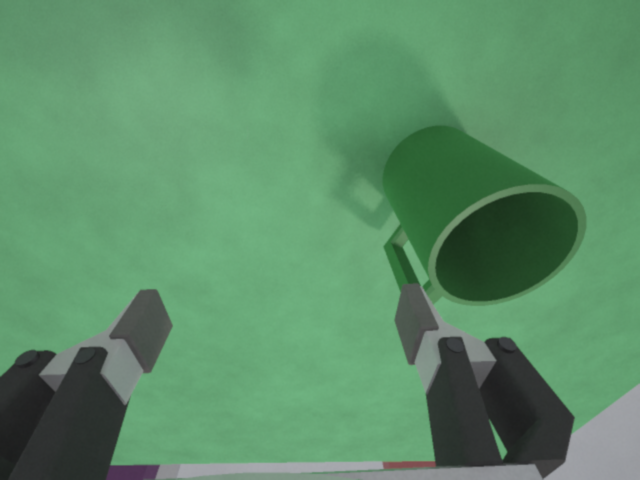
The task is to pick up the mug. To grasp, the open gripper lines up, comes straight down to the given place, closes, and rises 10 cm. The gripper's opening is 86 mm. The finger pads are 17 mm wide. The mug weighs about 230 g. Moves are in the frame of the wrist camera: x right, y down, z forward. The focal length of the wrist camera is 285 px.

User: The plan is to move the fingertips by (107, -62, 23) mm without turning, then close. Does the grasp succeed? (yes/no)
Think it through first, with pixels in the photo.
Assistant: Open fingertips: (431, 157) and (616, 156)
Their height above the table: 86 mm
Way in: clear.
The fingers overlap it by 17 mm from their tips.
They only catch its edge, so the first finger pushes it aside.
Answer: no

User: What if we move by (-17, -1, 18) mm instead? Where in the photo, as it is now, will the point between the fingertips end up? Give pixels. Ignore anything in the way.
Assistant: (249, 294)

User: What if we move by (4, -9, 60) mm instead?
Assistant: (304, 265)
